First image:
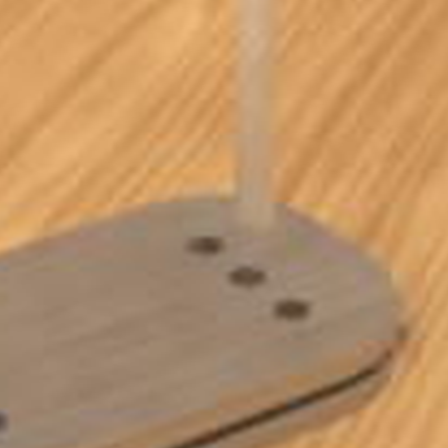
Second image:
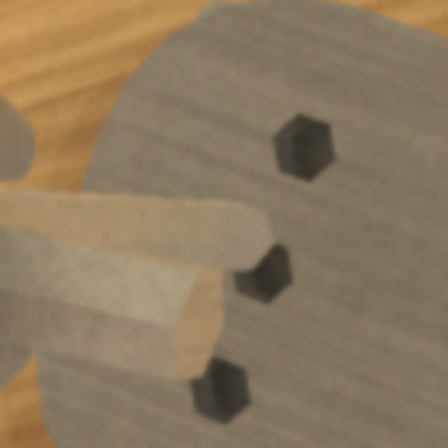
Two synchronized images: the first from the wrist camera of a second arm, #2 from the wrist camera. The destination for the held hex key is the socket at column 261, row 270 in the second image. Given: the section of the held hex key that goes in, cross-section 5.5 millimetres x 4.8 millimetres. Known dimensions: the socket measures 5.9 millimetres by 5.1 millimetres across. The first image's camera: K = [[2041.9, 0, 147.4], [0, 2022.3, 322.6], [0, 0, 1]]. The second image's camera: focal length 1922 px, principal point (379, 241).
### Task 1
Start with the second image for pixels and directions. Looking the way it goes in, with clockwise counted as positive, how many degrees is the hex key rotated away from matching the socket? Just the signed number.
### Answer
-9.1
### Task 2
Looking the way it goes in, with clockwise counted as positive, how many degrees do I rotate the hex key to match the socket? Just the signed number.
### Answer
+9.1
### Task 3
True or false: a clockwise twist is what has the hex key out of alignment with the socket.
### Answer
False
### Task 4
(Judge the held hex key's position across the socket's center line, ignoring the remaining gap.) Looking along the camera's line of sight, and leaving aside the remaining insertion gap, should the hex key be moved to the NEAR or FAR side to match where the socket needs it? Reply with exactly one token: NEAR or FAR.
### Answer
FAR
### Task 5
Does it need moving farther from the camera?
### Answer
Yes.
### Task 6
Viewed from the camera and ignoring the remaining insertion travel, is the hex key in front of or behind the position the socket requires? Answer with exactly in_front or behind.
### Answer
in_front
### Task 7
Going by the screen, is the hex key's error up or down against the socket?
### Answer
The error is up on the screen.
